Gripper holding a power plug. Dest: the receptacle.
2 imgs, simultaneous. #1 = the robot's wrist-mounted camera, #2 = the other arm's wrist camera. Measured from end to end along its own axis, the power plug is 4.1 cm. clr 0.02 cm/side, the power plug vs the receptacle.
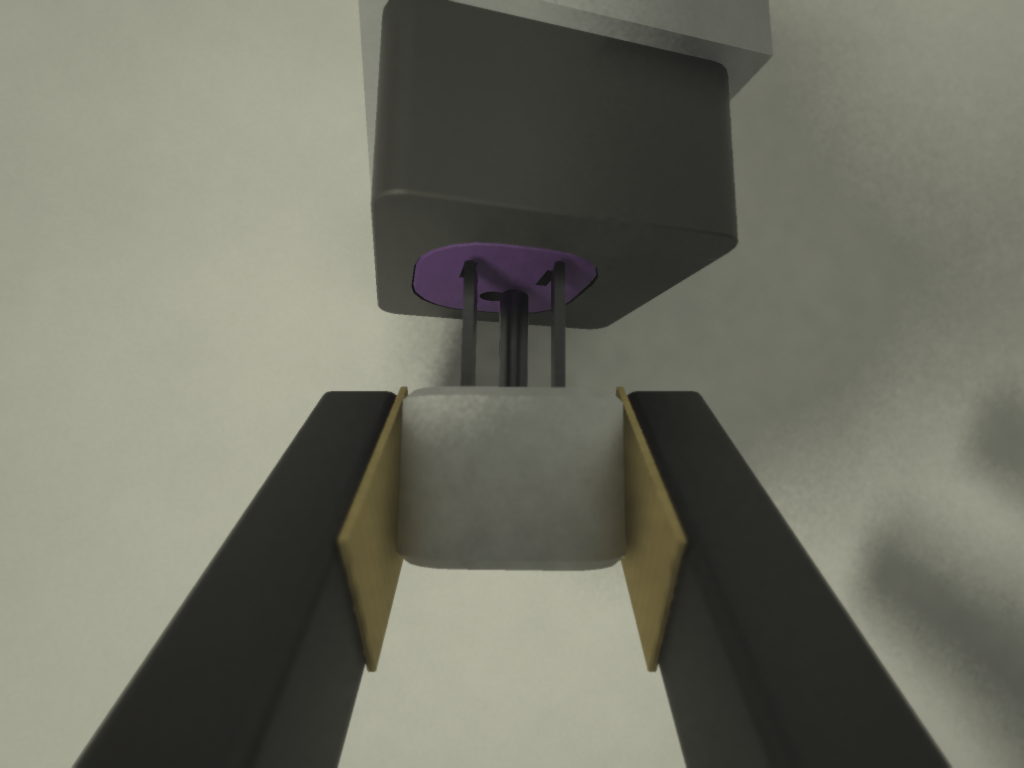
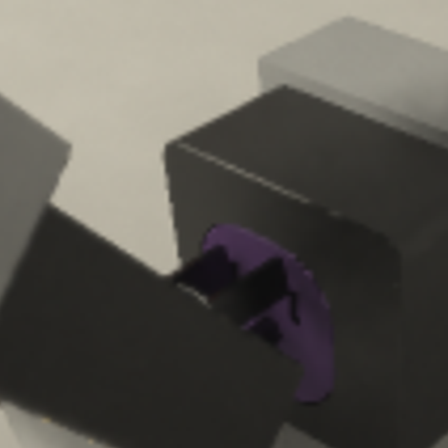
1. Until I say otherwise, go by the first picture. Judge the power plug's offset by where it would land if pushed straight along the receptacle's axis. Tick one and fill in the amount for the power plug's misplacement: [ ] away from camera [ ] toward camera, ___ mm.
Toward camera, 5 mm
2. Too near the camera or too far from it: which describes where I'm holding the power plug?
Too near the camera.
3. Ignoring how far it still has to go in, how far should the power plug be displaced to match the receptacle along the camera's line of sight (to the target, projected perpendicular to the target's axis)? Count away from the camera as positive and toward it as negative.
+5 mm
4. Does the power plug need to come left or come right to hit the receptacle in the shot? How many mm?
Left, 2 mm
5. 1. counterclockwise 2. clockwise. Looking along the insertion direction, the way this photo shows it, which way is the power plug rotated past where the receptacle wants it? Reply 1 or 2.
1
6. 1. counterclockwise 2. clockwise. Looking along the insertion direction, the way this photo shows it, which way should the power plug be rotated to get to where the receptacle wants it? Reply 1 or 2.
2
